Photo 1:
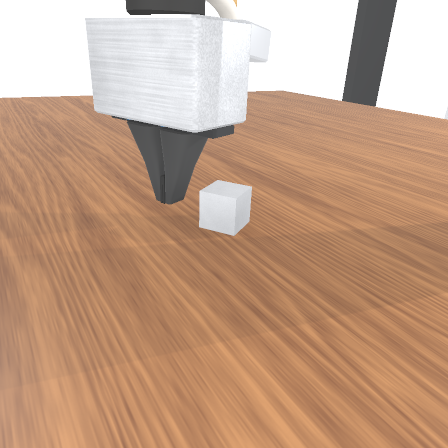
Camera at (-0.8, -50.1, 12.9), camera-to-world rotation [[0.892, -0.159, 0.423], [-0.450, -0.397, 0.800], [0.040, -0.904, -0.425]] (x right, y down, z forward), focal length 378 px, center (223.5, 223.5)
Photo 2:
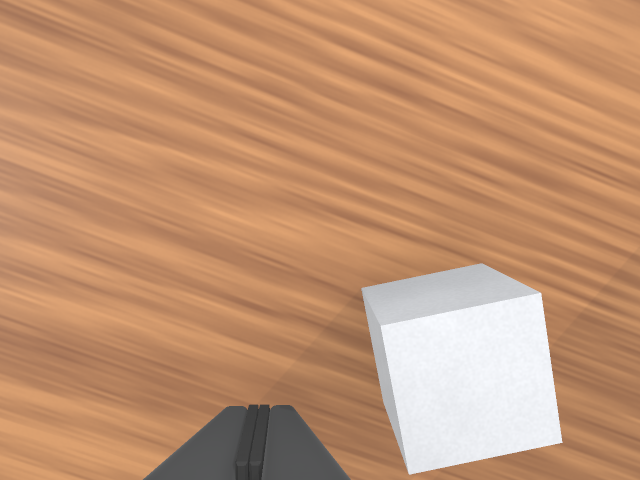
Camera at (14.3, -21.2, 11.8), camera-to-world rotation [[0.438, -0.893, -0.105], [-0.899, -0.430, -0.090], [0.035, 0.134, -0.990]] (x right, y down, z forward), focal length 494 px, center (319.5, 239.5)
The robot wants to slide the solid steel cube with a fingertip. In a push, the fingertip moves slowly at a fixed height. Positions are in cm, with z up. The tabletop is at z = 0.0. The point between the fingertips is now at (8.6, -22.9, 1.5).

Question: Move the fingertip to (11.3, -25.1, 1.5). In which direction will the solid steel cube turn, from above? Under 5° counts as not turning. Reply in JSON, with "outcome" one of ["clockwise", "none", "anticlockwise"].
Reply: {"outcome": "none"}
